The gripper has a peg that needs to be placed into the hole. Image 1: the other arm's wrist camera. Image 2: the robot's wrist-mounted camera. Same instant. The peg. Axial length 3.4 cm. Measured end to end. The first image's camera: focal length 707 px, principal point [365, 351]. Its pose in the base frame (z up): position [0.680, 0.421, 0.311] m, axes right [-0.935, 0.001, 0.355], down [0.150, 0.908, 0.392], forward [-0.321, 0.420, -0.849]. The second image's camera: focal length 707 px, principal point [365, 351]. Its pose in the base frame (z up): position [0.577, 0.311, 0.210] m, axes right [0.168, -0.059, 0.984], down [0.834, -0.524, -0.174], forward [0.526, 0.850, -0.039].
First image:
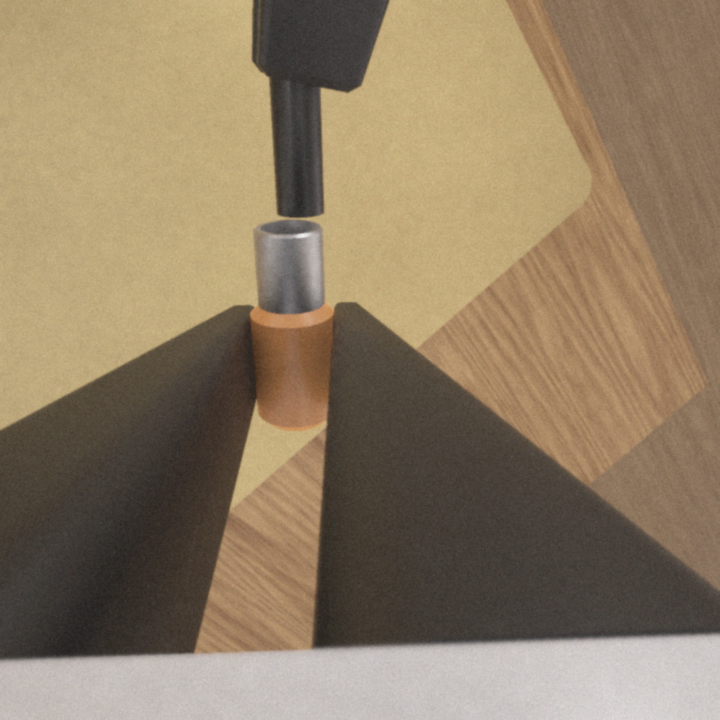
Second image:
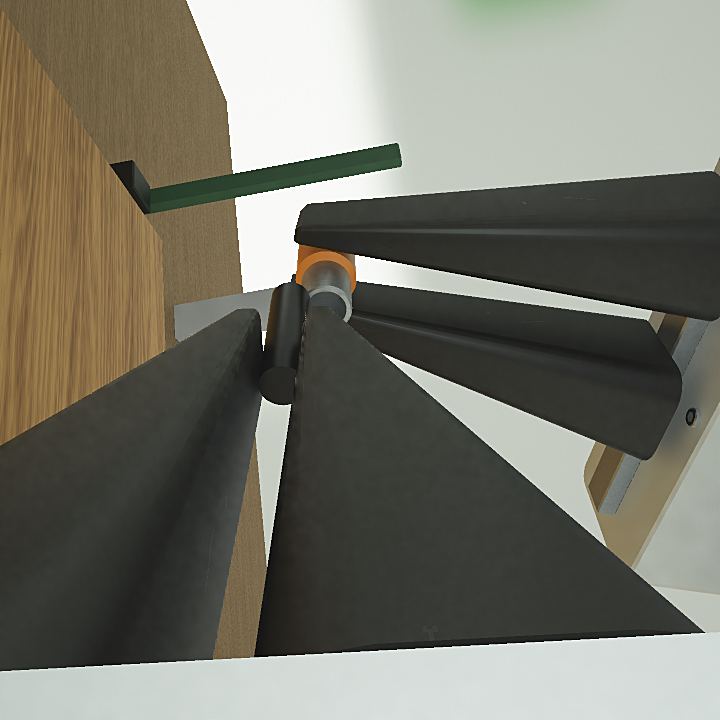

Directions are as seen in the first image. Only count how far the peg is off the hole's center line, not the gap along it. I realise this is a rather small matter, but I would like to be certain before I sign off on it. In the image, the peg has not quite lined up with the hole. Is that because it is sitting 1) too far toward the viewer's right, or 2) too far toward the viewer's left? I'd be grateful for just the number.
1
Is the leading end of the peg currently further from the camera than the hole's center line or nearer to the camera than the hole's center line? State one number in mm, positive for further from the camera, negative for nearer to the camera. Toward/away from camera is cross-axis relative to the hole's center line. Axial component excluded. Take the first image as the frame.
7.9
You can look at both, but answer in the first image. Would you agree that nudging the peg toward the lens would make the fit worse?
No
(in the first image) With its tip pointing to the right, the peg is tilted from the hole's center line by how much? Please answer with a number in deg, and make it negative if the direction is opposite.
0
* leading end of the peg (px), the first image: [300, 212]
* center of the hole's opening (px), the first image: [287, 227]
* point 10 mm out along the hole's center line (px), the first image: [284, 166]
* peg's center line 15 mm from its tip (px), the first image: [296, 125]
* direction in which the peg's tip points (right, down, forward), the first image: [0.01, 0.91, 0.41]
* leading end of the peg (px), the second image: [290, 299]
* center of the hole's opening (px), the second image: [326, 309]
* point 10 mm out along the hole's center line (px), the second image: [325, 332]
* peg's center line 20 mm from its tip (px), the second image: [286, 346]
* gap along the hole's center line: 0.6 mm
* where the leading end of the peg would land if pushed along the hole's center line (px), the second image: [290, 298]
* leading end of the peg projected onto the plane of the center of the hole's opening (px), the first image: [300, 215]
